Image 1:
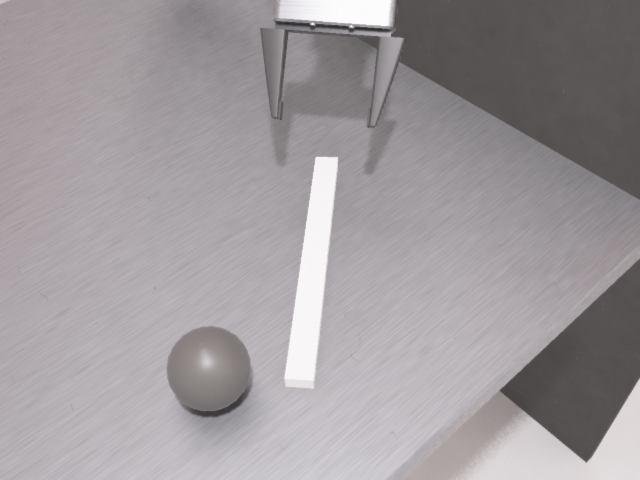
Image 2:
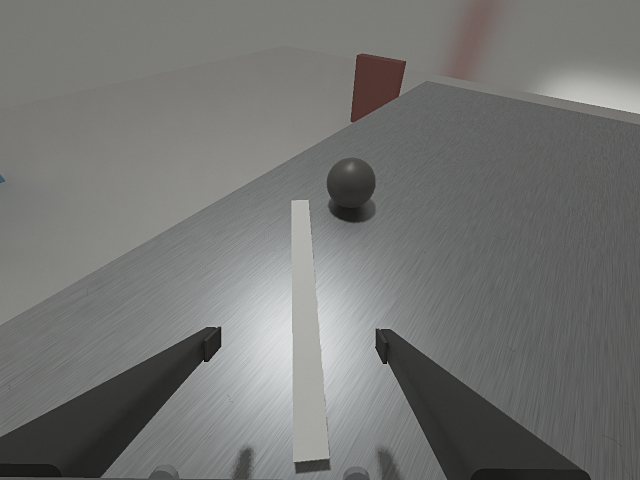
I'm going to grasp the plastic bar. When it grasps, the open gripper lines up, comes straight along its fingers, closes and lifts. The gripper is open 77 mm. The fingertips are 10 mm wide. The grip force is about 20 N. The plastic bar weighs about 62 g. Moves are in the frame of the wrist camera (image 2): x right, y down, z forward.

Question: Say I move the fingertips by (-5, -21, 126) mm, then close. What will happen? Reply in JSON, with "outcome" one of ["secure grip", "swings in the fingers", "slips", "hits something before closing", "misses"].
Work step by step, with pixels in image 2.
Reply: Open fingertips: (265, 267) and (343, 267)
Their height above the table: 14 mm
Way in: clear.
The fingers overlap it by 3 mm from their tips.
Width at the pads: 21 mm
Once gripped, the pads press on it about 5° from head-on.
Weight: about 62 g
Center of mass: (303, 286)
The pads can hold that.
Answer: {"outcome": "secure grip"}
